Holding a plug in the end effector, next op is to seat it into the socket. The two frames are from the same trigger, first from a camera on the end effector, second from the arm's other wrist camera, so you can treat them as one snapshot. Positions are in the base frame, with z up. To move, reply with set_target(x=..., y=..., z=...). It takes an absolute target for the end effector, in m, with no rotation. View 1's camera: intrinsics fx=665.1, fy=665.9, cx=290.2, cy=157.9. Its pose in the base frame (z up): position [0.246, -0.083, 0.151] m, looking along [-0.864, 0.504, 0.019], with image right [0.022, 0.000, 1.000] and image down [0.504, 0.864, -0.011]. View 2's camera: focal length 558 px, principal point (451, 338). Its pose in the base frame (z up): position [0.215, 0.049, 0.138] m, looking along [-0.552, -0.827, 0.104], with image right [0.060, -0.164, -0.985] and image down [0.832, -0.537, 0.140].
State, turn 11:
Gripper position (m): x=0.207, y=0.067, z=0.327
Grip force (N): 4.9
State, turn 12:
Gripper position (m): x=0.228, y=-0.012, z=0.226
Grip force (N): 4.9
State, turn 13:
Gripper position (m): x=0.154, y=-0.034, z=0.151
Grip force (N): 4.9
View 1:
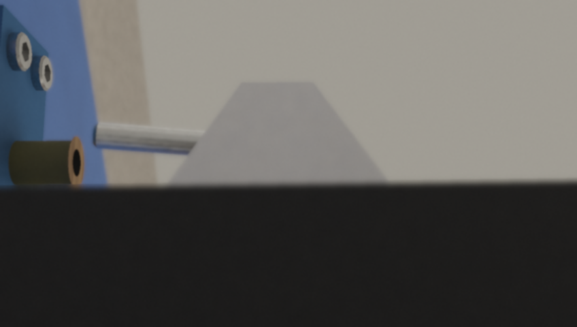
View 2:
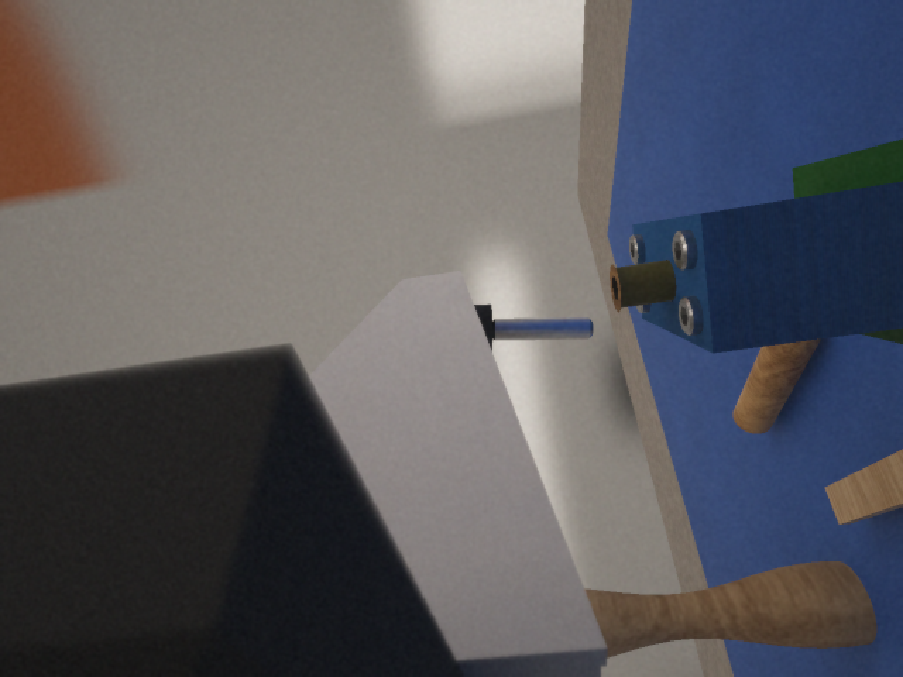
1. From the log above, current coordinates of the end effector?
x=0.154, y=-0.034, z=0.151

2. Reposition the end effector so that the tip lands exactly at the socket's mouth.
set_target(x=0.151, y=-0.027, z=0.147)

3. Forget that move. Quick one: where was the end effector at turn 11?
x=0.207, y=0.067, z=0.327
